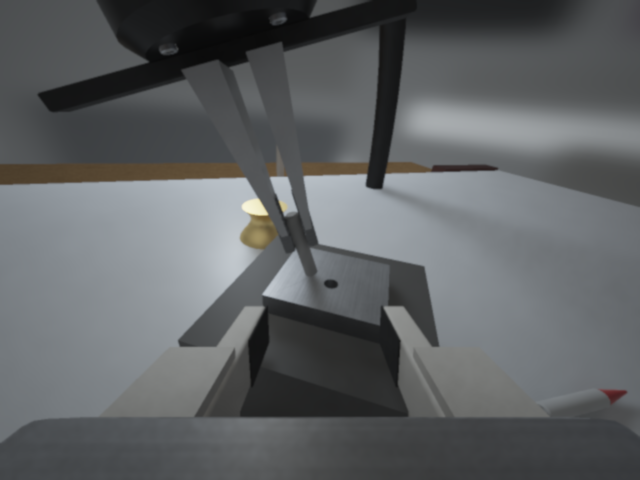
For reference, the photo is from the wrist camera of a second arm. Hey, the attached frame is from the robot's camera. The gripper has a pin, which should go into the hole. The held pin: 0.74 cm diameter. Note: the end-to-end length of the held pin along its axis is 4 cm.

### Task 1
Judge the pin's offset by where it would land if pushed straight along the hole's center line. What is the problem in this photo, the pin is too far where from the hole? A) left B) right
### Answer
A
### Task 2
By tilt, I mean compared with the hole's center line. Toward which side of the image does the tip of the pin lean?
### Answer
Right
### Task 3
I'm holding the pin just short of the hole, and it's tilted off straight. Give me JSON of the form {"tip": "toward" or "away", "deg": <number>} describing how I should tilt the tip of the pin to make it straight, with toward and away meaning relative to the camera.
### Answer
{"tip": "toward", "deg": 4}
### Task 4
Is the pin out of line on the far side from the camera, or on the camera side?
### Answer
On the far side from the camera, 6.4 mm.
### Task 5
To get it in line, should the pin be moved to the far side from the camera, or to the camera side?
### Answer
To the camera side, 6.4 mm.
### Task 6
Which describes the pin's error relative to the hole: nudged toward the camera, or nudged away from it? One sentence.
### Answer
It's nudged away from the camera.
